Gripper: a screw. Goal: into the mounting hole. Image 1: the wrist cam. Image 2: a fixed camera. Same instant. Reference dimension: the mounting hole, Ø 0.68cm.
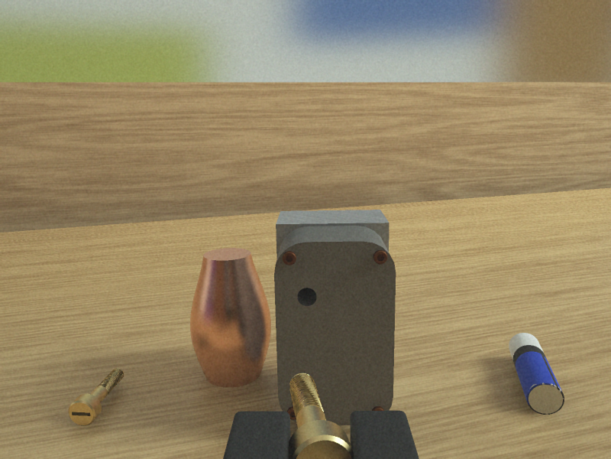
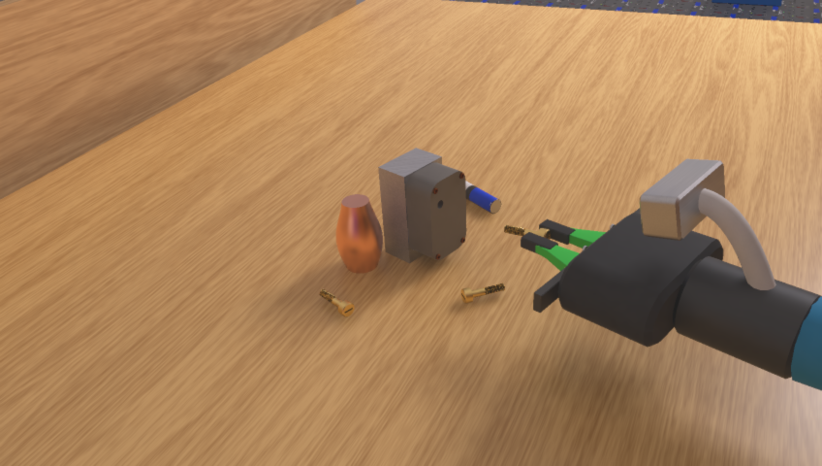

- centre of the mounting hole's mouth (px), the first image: (307, 297)
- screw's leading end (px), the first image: (301, 384)
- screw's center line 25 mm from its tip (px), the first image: (316, 443)
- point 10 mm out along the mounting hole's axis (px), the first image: (306, 307)
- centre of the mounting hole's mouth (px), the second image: (440, 204)
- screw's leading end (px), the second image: (505, 228)
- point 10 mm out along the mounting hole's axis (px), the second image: (450, 208)
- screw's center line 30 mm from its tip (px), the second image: (543, 236)
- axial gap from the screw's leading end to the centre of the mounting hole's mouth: 62 mm
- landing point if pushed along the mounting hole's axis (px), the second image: (440, 202)
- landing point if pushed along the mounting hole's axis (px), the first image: (306, 293)
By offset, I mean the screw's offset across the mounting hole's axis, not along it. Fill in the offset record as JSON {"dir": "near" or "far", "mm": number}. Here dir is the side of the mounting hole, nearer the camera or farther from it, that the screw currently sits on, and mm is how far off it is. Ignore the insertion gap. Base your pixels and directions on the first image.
{"dir": "near", "mm": 1}
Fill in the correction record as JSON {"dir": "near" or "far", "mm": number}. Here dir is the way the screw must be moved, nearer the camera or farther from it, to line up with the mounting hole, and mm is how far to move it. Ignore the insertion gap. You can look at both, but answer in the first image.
{"dir": "far", "mm": 1}
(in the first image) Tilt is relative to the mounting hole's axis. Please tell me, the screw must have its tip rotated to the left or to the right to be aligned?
To the right.
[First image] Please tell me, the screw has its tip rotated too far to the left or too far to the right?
Too far to the left.
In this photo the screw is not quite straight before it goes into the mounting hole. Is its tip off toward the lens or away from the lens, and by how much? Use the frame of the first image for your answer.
Away from the lens, 5°
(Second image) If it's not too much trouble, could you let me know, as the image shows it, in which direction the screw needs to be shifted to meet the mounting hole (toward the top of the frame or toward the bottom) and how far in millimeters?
Toward the bottom of the frame, 1 mm
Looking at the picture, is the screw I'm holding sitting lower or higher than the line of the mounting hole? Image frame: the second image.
higher
